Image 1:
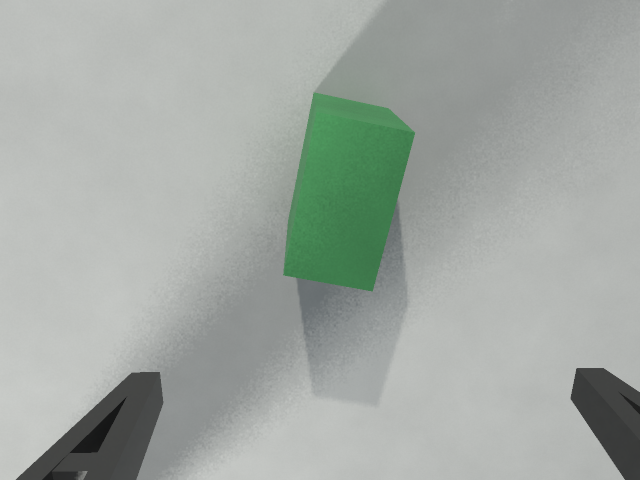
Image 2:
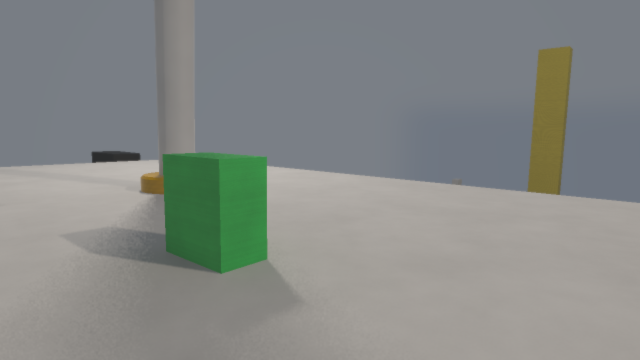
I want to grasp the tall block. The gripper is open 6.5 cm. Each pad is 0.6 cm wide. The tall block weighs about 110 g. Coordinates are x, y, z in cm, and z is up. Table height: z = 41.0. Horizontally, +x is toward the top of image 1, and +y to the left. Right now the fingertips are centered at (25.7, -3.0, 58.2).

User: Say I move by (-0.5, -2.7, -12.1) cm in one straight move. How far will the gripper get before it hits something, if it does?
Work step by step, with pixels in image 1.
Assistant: Path of the gripper's tip: (369, 385) to (406, 199)
Height above the table: 17.2 cm to 5.1 cm
After 11.3 cm, a finger hits the tall block at (299, 199).
Answer: About 11.3 cm
